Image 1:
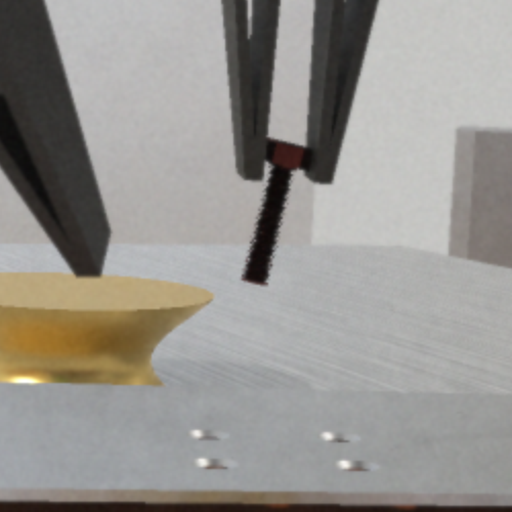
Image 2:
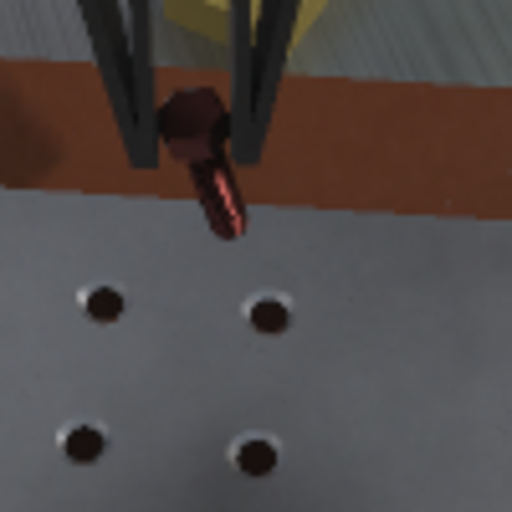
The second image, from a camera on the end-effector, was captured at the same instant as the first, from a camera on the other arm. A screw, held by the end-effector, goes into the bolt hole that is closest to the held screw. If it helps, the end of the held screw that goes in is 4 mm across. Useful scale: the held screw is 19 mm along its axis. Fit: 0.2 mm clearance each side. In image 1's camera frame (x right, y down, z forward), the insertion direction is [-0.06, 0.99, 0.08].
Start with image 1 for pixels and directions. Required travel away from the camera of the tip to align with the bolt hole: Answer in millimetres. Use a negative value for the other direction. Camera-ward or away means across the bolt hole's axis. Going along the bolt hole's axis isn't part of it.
-4.2

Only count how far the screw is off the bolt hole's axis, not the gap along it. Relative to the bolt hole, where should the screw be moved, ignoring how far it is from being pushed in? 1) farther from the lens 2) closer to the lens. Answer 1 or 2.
2

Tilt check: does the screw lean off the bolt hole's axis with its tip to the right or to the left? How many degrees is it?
Left, 11 degrees

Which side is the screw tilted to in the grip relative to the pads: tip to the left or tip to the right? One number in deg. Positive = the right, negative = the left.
-11

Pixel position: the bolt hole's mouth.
x=214, y=463

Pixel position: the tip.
x=254, y=282

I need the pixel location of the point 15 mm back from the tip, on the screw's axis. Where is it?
x=281, y=172

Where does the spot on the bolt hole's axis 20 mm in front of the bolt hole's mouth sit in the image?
x=222, y=312

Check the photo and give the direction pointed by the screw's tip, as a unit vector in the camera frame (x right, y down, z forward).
[-0.24, 0.97, 0.02]

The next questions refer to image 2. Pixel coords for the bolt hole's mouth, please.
x=269, y=312

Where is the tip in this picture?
x=229, y=224

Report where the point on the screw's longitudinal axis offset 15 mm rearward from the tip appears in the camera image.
x=198, y=138

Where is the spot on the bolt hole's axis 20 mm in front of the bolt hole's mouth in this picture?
x=273, y=214

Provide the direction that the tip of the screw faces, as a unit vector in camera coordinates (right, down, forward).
[0.27, 0.57, 0.78]

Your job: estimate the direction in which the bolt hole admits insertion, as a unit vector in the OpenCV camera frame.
[0.08, 0.59, 0.80]

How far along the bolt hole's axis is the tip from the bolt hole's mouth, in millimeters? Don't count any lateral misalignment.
23.5 mm

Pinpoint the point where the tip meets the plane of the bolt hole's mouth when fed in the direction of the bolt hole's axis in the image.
x=229, y=339

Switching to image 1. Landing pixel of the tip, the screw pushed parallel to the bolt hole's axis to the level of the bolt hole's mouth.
x=244, y=457

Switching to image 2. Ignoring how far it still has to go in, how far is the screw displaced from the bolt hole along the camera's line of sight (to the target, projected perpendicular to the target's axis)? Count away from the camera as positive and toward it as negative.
-3.6 mm

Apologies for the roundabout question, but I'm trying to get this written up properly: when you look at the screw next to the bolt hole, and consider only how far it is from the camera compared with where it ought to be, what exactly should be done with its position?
Move it farther from the camera
